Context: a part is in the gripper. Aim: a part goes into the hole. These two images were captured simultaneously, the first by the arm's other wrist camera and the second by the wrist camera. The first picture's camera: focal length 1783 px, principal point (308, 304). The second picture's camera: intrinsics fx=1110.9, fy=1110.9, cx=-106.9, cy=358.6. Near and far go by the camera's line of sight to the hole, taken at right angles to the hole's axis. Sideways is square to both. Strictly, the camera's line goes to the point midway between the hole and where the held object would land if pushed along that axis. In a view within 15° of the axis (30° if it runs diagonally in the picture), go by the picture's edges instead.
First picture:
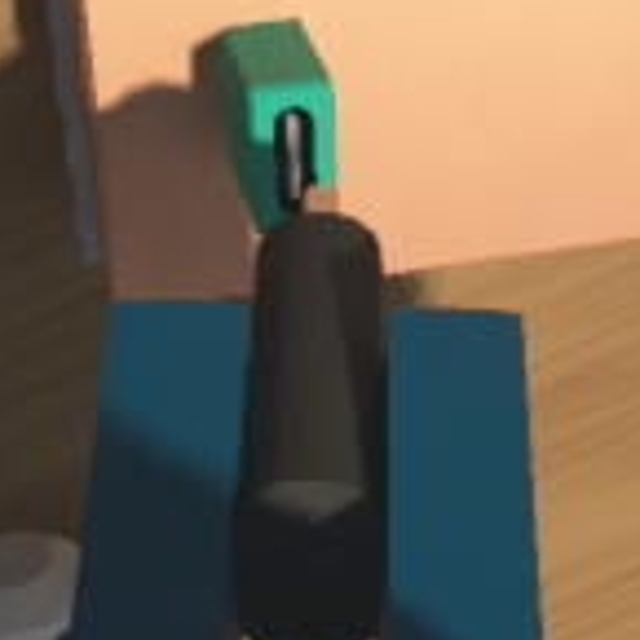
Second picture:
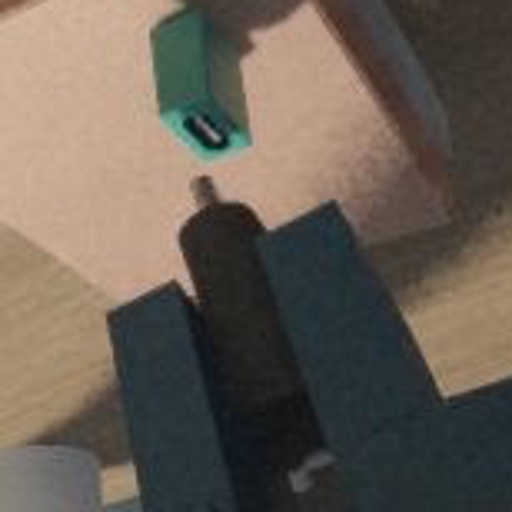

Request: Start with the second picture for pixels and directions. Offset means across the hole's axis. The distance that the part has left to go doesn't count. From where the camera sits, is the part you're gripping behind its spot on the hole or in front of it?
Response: In front
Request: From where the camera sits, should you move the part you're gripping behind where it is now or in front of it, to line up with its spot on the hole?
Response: Behind
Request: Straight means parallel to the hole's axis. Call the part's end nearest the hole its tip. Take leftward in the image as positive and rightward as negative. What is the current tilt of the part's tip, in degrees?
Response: 10°
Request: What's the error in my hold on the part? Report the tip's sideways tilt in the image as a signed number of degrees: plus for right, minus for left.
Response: -10°
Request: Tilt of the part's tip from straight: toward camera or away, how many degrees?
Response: Away, 13°
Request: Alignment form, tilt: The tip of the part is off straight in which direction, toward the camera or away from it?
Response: The tip is off straight by 13° away from the camera.
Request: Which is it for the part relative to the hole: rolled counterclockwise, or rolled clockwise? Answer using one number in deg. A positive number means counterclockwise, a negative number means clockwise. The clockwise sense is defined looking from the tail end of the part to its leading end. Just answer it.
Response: -2
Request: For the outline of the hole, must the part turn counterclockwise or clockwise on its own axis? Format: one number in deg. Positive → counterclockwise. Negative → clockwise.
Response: 2
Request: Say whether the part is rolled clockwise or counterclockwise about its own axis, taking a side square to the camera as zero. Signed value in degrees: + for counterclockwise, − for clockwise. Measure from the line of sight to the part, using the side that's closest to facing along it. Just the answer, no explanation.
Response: 10
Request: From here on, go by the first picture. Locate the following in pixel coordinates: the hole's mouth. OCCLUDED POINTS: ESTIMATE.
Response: (295, 161)
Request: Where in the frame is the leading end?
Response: (321, 230)
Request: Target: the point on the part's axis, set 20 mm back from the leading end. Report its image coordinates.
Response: (313, 439)
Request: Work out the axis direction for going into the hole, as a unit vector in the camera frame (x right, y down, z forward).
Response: [-0.20, -0.51, 0.84]
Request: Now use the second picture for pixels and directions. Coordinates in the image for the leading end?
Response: (212, 197)
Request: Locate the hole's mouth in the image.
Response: (206, 133)
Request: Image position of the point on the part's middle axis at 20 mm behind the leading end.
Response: (267, 342)
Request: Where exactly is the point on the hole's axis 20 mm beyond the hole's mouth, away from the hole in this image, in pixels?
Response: (228, 296)
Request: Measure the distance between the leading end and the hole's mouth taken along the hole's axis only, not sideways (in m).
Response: 0.0085
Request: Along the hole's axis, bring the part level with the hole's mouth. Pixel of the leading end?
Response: (203, 129)
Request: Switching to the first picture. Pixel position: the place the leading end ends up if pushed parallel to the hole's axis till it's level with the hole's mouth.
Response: (296, 174)
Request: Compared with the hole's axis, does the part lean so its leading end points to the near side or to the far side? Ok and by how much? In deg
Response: 4° to the near side
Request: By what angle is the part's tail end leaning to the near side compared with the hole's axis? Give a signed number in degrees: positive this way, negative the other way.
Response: -4
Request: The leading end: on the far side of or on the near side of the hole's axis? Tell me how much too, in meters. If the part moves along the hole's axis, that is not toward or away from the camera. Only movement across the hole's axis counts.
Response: 0.0010 m to the far side
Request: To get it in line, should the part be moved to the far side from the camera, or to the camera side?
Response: To the camera side, 1.0 mm.
